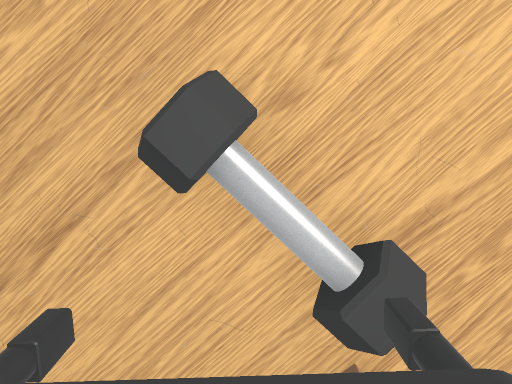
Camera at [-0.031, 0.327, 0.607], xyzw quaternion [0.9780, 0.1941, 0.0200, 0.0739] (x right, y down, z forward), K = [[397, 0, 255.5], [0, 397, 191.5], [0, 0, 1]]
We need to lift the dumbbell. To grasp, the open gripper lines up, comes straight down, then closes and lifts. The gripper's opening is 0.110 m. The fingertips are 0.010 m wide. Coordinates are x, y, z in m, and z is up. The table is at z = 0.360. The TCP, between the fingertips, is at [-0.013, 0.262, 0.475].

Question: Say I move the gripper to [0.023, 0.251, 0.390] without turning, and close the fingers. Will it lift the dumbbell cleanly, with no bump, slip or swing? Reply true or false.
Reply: false

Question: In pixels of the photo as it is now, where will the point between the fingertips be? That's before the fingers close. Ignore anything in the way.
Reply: [288, 290]

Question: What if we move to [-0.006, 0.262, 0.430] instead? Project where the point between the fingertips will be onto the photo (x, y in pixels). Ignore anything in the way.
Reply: [248, 280]

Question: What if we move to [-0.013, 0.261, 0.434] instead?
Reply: [233, 280]
